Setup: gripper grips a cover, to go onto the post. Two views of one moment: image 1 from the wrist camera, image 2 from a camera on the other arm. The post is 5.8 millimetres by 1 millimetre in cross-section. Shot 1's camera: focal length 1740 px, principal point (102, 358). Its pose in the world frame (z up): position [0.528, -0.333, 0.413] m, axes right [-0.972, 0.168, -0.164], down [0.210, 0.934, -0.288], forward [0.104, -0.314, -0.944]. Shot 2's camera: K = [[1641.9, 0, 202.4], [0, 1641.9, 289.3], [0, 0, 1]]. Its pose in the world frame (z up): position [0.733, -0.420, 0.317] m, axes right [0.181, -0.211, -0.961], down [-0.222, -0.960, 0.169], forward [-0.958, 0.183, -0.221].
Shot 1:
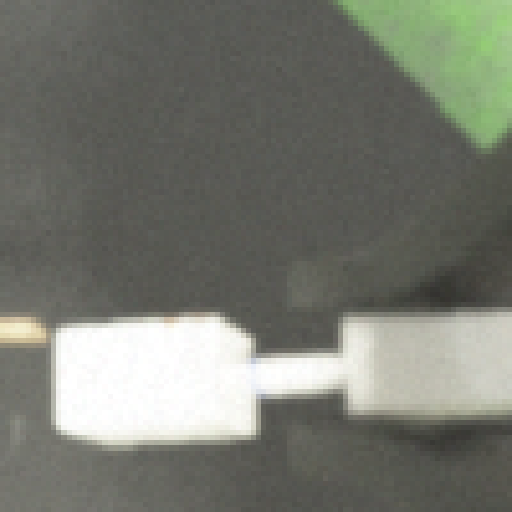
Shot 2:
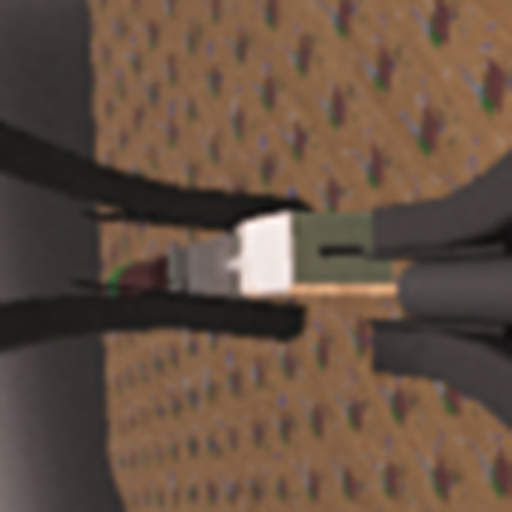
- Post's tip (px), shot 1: (37, 332)
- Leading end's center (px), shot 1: (83, 388)
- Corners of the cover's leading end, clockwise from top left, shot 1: (57, 329), (105, 350), (107, 443), (58, 429)
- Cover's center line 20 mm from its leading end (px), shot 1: (289, 375)
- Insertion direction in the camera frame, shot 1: [-0.98, 0.00, 0.22]
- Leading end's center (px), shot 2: (342, 250)
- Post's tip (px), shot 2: (309, 289)
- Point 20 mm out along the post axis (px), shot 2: (258, 289)
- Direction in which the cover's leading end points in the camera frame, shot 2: [0.37, -0.05, -0.93]
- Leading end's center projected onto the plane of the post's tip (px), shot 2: (351, 250)
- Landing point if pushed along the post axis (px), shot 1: (49, 388)
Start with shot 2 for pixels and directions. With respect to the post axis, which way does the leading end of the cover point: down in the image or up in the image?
Up
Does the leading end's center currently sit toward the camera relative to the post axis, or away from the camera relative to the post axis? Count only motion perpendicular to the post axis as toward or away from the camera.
Away
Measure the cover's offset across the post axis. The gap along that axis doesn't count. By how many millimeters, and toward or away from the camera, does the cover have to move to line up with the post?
5 mm toward the camera.
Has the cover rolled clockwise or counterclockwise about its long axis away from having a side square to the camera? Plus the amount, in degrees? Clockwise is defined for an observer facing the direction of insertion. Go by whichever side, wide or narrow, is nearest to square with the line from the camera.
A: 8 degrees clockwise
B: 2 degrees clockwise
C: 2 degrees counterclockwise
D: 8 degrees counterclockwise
D
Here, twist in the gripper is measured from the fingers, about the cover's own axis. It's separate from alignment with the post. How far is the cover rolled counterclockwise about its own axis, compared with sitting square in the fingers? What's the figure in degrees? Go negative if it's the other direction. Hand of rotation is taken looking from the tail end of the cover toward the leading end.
-8
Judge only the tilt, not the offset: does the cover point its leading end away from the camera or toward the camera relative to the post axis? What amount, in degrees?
6 degrees away
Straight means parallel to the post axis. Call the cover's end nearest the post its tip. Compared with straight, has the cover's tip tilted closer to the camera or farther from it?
Farther from the camera.
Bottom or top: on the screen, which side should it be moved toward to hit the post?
bottom
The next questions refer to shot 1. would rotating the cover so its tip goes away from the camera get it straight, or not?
no
